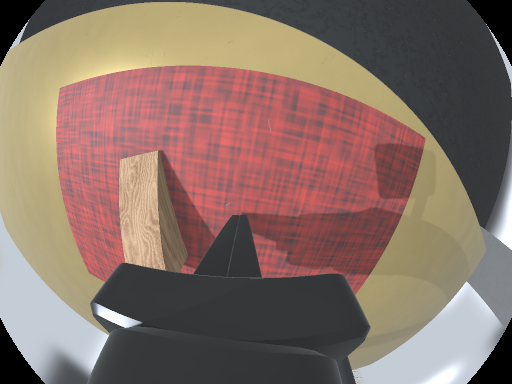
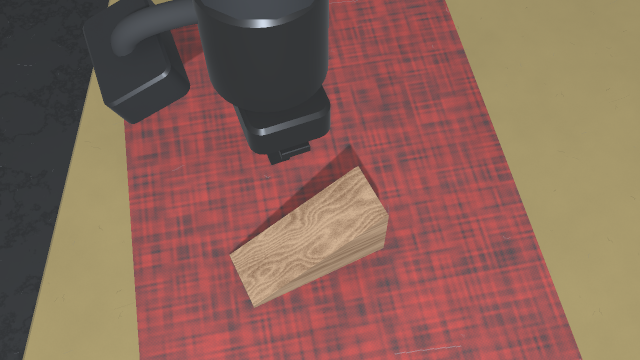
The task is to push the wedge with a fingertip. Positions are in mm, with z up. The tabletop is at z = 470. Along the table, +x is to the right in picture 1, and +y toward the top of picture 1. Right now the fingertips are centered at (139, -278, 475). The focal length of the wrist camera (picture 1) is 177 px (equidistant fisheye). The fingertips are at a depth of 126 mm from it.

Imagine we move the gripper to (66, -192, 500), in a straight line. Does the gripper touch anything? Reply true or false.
false

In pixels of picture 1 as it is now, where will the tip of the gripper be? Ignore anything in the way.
(112, 106)
